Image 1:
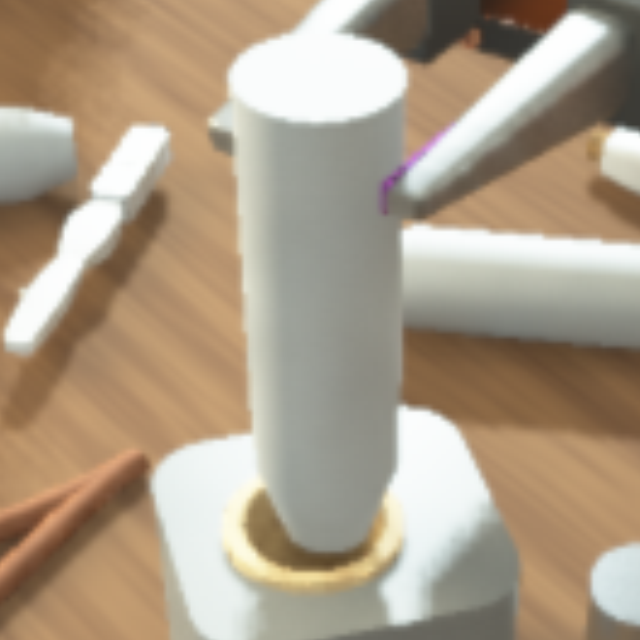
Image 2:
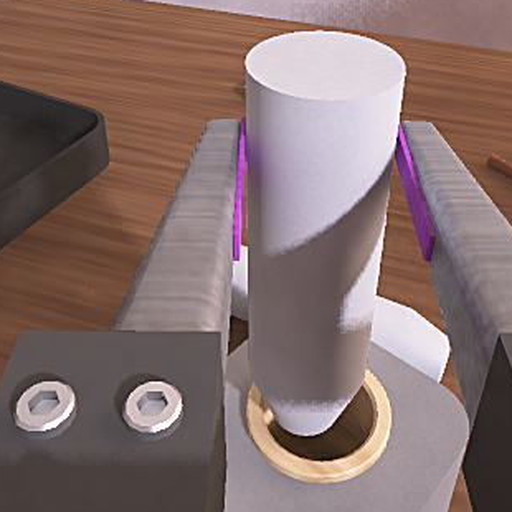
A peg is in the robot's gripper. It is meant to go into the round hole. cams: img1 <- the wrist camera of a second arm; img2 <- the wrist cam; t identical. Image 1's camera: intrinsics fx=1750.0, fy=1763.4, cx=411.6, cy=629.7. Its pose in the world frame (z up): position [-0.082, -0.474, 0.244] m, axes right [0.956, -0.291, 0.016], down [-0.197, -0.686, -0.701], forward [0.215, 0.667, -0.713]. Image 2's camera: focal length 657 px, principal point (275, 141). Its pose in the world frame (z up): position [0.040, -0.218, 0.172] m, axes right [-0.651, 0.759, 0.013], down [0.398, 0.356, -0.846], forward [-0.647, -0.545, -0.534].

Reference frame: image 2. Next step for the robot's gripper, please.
Shift the peg 3 mm right. Then guide it straight in.
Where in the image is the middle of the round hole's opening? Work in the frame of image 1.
(313, 520)
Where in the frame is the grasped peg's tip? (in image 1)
(328, 523)
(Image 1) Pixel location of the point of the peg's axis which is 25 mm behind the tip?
(325, 401)
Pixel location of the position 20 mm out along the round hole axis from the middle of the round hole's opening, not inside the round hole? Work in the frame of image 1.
(310, 423)
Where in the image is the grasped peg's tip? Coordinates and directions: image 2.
(304, 405)
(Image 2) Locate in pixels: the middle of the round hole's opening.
(318, 406)
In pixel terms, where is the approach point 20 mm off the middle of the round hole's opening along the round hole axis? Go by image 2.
(323, 340)
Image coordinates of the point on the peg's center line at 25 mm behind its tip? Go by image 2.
(309, 321)
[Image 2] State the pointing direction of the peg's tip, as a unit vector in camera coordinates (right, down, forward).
[-0.01, 0.85, 0.53]
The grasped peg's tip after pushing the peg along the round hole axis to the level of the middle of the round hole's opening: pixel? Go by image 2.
(304, 407)
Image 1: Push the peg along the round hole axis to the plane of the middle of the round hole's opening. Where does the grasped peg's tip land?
(328, 526)
